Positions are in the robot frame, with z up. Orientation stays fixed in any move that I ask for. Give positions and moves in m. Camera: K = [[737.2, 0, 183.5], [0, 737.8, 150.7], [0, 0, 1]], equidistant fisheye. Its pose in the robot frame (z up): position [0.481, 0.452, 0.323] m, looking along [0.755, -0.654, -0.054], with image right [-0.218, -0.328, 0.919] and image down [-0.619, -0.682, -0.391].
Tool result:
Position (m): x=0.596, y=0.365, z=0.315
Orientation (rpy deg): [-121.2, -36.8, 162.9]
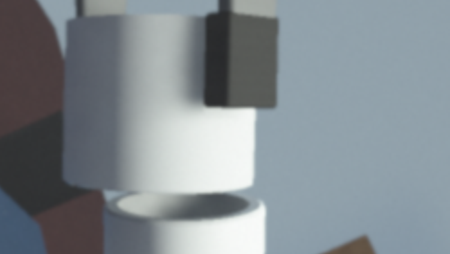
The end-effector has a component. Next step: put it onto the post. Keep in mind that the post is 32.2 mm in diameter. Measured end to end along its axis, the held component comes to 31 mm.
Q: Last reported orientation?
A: [-121.2, -36.8, 162.9]
